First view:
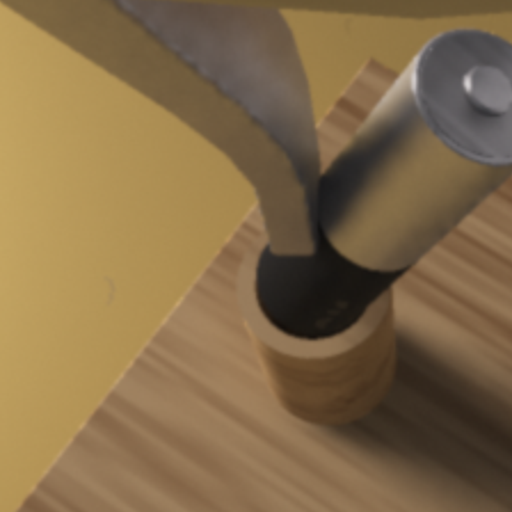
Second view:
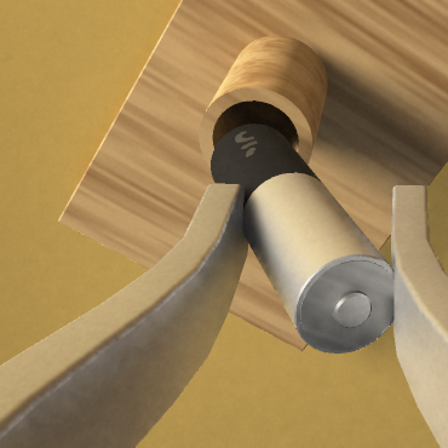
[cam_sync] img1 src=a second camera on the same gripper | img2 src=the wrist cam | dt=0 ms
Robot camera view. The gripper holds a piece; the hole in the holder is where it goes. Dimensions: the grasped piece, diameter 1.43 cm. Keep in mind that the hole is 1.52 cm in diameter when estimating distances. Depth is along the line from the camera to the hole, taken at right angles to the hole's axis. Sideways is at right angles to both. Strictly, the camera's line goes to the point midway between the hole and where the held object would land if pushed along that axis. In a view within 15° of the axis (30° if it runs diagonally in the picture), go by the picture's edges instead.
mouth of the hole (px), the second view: (255, 141)
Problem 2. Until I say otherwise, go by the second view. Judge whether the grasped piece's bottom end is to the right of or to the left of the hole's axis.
right
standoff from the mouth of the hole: 5.2 mm
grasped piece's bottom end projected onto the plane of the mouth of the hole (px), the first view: (313, 296)
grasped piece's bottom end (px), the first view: (310, 281)
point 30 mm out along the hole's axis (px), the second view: (224, 220)
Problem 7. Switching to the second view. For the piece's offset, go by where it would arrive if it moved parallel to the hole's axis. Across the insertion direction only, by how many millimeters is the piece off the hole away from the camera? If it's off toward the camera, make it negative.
+1.6 mm
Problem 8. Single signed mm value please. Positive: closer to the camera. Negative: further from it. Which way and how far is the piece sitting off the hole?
-1.6
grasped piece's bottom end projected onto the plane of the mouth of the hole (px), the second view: (256, 150)
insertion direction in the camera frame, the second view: [0.00, -0.46, 0.89]
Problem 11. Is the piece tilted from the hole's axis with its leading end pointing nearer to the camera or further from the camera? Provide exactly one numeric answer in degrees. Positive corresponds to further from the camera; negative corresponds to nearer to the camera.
+11
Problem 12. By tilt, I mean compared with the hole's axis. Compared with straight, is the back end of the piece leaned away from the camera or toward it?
Toward the camera
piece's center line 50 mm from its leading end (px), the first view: (485, 94)
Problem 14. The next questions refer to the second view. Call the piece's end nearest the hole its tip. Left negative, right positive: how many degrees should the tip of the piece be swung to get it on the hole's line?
21°
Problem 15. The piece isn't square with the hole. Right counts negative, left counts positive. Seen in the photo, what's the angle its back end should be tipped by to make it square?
21°
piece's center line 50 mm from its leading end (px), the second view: (350, 306)
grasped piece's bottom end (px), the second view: (251, 162)
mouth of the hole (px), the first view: (314, 283)
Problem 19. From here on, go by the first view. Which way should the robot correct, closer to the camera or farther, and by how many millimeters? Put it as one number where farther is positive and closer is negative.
+1.7 mm
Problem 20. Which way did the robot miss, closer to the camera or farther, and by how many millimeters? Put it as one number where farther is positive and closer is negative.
-1.7 mm
